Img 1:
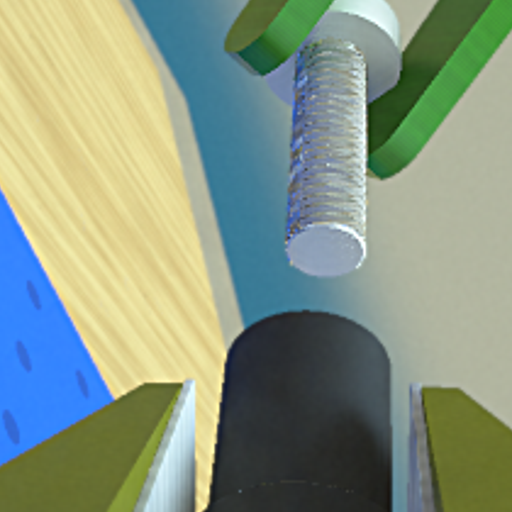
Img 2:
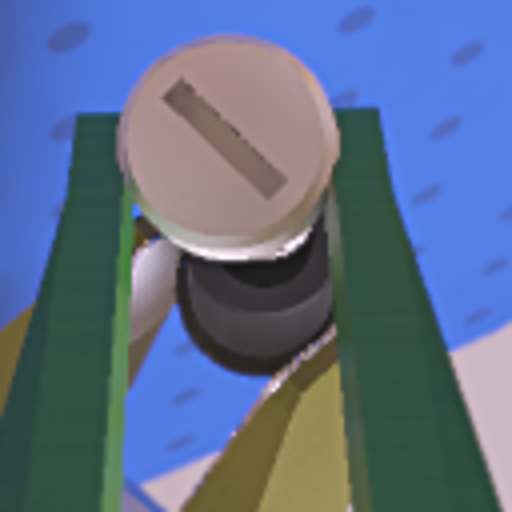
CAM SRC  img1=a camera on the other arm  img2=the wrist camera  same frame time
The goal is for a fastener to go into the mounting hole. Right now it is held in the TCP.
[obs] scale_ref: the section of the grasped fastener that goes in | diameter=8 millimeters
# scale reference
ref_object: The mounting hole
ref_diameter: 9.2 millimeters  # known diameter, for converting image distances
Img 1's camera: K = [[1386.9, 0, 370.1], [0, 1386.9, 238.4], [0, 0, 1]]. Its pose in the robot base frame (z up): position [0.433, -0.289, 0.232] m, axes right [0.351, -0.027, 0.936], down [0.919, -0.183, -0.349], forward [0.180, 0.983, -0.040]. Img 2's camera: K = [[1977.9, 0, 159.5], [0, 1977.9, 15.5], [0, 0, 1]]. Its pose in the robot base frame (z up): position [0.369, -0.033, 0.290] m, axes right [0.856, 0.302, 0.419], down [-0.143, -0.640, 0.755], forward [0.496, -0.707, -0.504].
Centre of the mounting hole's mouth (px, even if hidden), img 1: (308, 367)
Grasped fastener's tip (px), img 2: (268, 212)

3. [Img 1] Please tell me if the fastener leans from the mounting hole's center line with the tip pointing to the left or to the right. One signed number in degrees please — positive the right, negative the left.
1
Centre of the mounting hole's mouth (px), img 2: (263, 238)
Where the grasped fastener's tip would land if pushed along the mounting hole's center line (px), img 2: (266, 252)
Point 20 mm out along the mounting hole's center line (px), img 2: (266, 180)

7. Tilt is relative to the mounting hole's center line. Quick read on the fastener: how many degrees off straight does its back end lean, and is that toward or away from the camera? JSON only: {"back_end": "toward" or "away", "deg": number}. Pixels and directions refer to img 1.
{"back_end": "toward", "deg": 8}

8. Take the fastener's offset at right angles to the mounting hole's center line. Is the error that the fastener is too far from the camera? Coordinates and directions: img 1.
No

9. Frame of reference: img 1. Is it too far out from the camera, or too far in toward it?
Too far in toward the camera, 1 mm.
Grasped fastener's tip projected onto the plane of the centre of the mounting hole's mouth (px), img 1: (320, 362)
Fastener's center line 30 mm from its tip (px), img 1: (331, 48)
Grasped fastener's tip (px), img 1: (325, 252)
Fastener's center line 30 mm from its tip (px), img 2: (228, 146)
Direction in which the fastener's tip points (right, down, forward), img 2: [0.14, 0.25, 0.96]

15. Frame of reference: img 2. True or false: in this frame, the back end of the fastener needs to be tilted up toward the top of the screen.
True

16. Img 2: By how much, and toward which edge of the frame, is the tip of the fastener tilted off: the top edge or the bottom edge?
5° toward the top edge
